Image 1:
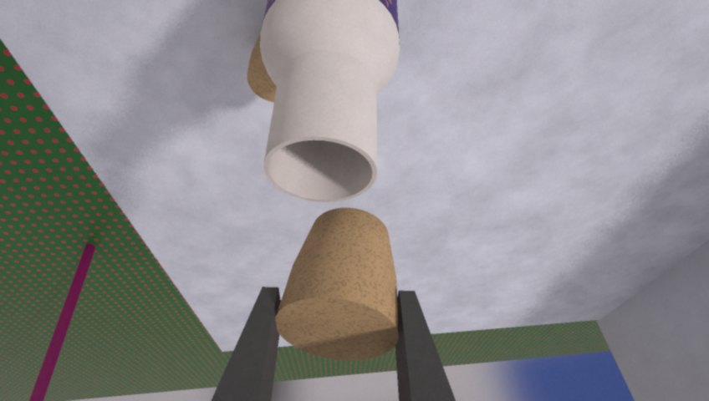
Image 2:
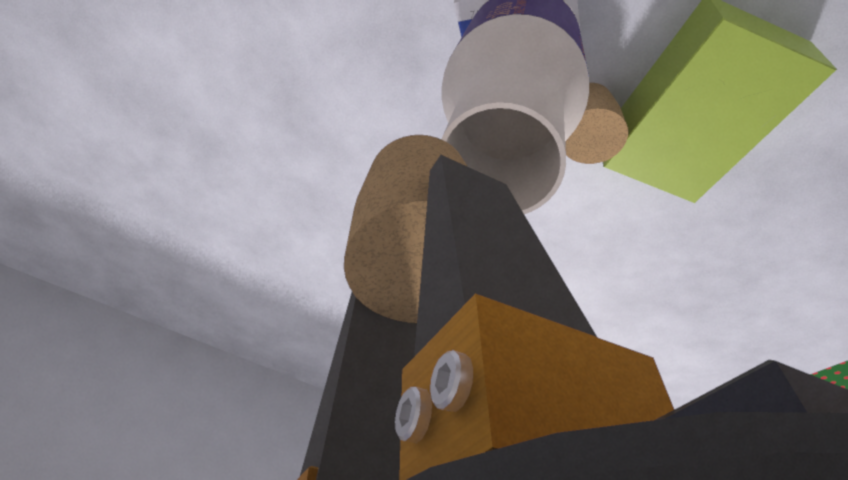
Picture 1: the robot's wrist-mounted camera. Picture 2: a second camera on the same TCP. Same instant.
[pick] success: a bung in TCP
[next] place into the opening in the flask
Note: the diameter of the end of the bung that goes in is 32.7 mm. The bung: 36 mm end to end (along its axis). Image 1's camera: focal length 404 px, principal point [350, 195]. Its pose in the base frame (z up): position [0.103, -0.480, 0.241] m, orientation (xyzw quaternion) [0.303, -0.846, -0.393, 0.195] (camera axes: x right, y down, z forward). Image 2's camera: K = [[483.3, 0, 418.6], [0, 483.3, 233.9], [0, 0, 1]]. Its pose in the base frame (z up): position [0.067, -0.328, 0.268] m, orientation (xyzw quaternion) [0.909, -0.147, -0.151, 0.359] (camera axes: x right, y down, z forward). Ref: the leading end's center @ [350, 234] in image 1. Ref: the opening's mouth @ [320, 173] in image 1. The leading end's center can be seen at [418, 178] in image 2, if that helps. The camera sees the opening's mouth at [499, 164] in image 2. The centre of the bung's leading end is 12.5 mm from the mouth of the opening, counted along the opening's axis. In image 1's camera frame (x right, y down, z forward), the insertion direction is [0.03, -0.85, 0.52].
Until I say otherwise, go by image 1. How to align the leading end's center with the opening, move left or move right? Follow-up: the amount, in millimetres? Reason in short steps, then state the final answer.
Leading end at [350, 234], opening at [320, 173]
Gap along the axis ≈ 12.5 mm
Pushed straight in, it lands at [351, 203]
Its miss has a component of 31.8 px right
Scale that way ≈ 2.94 px/mm
Offset = 31.8 / 2.94 = 10.8 mm
Answer: 10.8 mm left
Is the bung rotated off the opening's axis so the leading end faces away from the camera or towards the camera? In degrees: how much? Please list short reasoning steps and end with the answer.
If it were straight, the bung would be seen about 64° from end-on
It's seen about 49° from end-on
Its tail end leans 64 - 49 = 15° towards the camera, so its leading end points away from the camera
Answer: 15° away
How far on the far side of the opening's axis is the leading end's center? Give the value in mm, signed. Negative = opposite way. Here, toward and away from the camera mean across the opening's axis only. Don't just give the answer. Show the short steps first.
Image 1: leading end at [350, 234], opening at [320, 173]
Image 2: leading end at [418, 178], opening at [499, 164]
Let g be the gap along the axis, d the offset away from image 1's camera, and s the offset to the right in image 1
s ≈ 10.8 mm
In image 1 it looks 20.2 mm out along the axis: 0.82 g + 0.57 d - 0.03 s = 20.2
In image 2 it looks -20.9 mm across the axis (right is positive): -0.9 d - 0.45 s = -20.9
Solving: g = 12.6 mm, d = 17.8 mm
Answer: 17.8
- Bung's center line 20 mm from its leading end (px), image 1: [343, 283]
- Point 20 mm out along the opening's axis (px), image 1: [316, 228]
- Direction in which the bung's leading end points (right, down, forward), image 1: [0.11, -0.69, 0.72]
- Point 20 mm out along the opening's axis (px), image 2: [492, 201]
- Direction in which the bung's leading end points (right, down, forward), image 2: [-0.05, -0.62, 0.78]
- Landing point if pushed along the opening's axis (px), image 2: [427, 158]
